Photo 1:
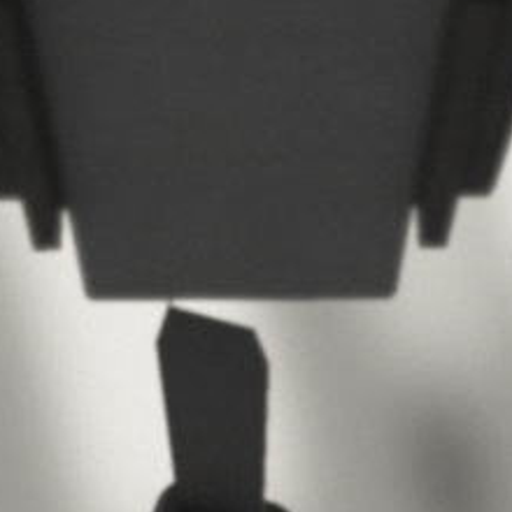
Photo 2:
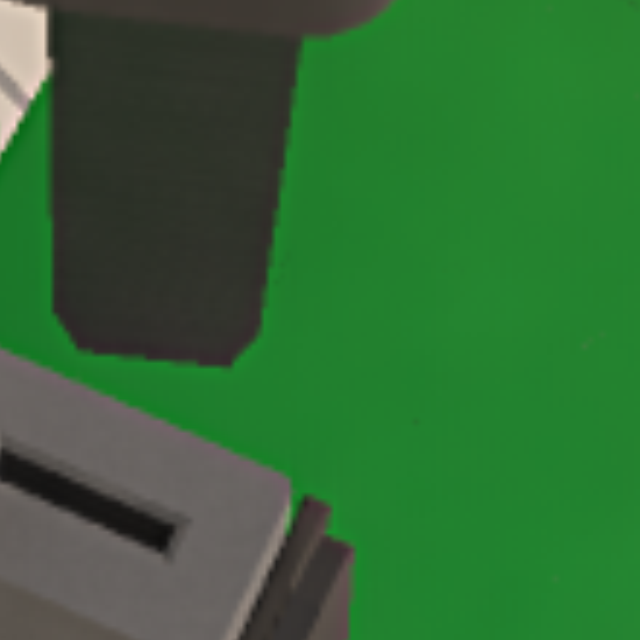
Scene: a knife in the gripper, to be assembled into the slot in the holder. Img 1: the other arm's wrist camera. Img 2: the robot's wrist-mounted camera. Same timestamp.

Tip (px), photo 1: (210, 318)
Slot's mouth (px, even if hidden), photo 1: (239, 226)
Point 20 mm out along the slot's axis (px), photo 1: (240, 341)
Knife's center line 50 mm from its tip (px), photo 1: (219, 492)
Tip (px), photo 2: (154, 355)
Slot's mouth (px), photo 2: (81, 498)
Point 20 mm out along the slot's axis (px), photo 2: (77, 418)
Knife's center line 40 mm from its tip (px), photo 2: (170, 110)
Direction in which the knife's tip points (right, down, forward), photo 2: [-0.07, 0.42, 0.91]
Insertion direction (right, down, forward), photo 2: [-0.05, 0.39, 0.92]
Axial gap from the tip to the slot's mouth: 24 mm
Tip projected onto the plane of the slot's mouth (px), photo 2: (152, 454)
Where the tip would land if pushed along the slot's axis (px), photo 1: (203, 180)

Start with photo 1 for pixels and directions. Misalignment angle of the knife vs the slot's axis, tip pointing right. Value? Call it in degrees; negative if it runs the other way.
0

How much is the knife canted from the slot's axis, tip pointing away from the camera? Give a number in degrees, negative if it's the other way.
-2

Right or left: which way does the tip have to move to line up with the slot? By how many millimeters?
Right, 3 mm

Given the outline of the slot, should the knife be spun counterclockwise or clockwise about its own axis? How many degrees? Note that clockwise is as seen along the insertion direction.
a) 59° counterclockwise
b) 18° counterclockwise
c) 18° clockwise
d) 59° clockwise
c

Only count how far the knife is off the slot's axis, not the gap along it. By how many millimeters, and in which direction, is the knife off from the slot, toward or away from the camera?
5 mm away from the camera

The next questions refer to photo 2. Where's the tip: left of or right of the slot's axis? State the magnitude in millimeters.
Right, 5 mm

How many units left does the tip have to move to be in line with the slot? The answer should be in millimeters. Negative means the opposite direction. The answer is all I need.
5
